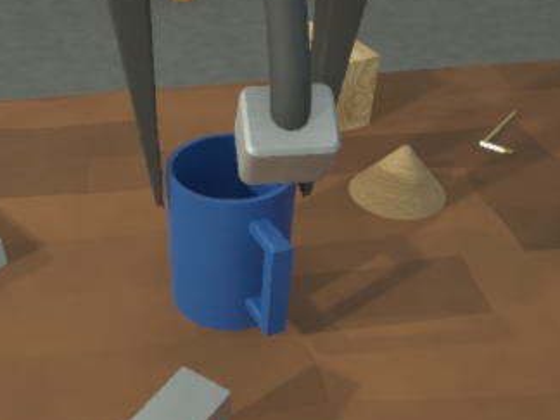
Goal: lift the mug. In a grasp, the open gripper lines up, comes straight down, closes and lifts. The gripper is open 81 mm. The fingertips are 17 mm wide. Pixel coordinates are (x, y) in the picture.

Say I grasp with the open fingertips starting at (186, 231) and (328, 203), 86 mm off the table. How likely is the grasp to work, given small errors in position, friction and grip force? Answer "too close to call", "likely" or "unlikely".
unlikely
